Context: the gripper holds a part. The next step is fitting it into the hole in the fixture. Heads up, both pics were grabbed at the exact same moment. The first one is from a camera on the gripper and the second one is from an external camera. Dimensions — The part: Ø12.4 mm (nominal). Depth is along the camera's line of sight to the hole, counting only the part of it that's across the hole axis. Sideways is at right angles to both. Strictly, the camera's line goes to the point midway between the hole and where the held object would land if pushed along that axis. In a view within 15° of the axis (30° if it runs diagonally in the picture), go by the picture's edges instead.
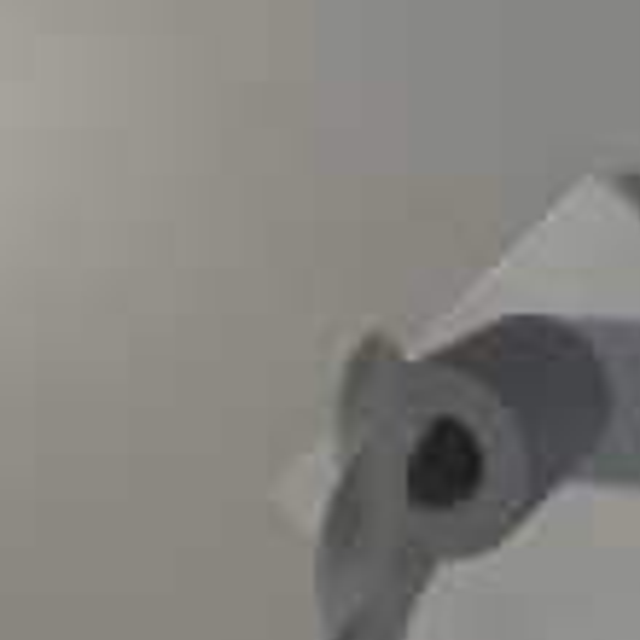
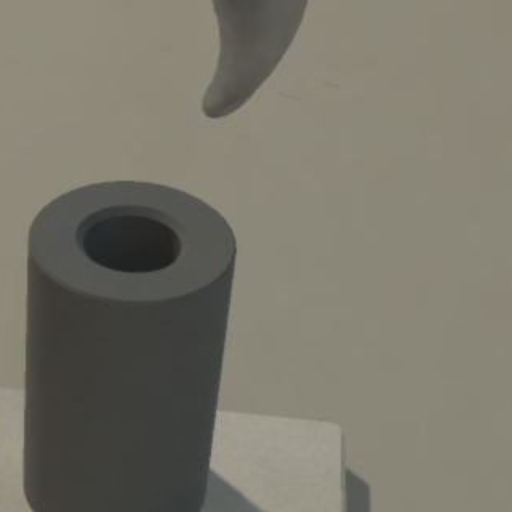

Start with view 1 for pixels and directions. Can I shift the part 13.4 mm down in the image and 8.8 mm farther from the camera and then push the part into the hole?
No. Tilt the part's back end 23° up in the image and 9° farther from the camera, pivoting on its leading end. Then make that move, and slide it straight in.
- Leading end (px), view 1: [387, 373]
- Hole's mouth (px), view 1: [436, 463]
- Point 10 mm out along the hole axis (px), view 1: [410, 482]
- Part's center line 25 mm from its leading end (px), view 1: [382, 471]
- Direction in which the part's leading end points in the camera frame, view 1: [0.01, -0.31, 0.95]
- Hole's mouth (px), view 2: [132, 238]
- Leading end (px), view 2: [233, 85]
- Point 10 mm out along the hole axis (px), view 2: [137, 175]
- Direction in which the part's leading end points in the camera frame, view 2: [-0.05, 0.41, 0.91]
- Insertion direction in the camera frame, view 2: [-0.03, 0.75, 0.66]
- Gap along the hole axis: 17.7 mm
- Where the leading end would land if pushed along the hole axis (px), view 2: [221, 197]
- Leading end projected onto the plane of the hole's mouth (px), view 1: [435, 349]

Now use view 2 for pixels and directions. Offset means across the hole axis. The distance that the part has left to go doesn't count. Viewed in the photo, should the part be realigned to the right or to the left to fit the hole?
Left

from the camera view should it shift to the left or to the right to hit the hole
to the left
